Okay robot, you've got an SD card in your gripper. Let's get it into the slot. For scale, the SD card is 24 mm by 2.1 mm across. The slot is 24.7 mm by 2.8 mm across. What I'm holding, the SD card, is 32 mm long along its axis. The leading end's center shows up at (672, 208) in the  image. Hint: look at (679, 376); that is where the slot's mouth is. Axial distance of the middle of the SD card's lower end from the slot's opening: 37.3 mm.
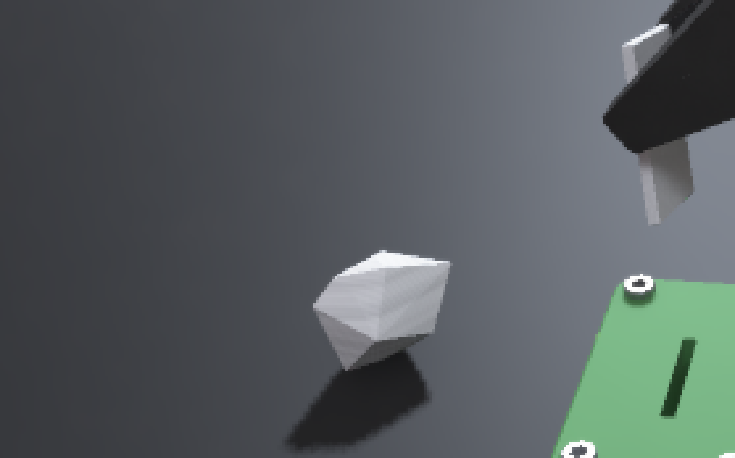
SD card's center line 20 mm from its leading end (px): (656, 100)
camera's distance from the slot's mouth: 34.4 cm
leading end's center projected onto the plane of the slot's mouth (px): (677, 377)
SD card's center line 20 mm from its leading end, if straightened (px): (669, 110)
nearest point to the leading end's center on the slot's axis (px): (673, 207)
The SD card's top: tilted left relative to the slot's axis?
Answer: yes
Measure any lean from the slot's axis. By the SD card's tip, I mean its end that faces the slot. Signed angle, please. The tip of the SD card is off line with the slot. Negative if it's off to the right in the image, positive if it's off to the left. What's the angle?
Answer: -7°
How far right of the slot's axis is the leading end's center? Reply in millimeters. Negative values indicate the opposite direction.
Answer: -0.3
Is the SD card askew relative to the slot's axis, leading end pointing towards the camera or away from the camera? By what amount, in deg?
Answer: 19° towards
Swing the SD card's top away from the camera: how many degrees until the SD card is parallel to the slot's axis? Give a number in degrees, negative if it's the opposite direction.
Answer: -19
